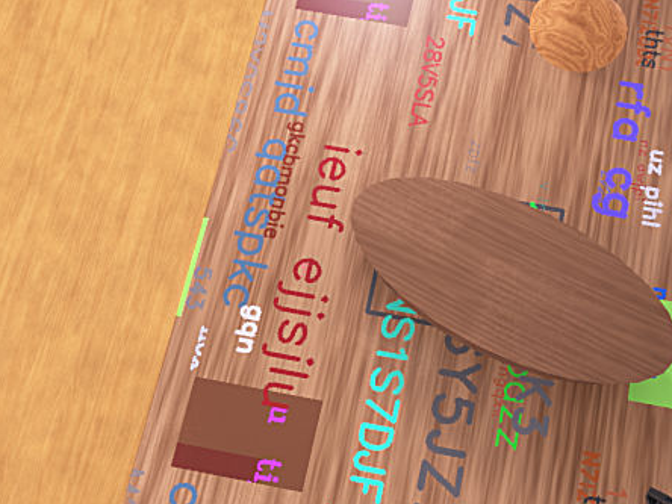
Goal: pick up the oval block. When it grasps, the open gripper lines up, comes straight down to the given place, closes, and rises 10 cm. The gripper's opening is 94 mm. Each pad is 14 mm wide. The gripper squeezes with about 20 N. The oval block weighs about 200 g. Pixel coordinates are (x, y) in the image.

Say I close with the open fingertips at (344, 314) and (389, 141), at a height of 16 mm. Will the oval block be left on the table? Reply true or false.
true
